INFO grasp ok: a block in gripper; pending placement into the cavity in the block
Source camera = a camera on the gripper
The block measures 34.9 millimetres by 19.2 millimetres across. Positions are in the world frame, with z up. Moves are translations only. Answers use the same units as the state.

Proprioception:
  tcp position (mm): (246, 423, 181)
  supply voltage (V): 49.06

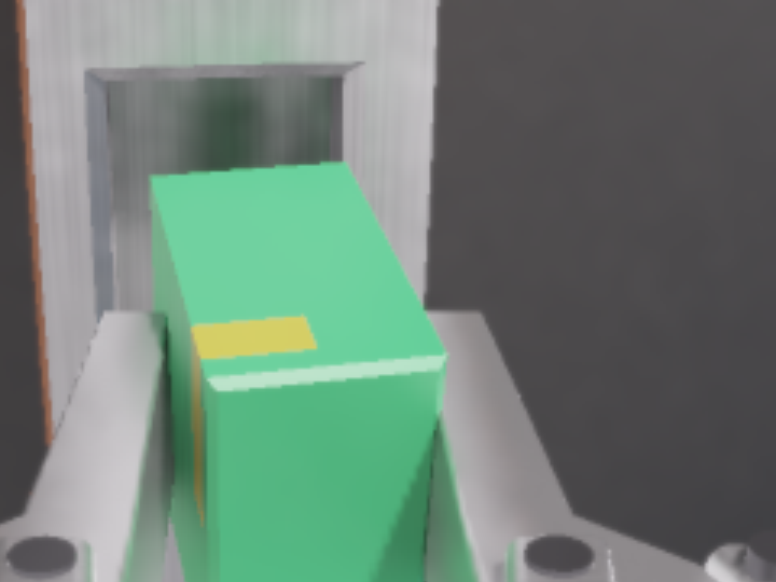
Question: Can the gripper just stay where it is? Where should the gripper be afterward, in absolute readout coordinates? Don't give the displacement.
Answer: (246, 423, 181)
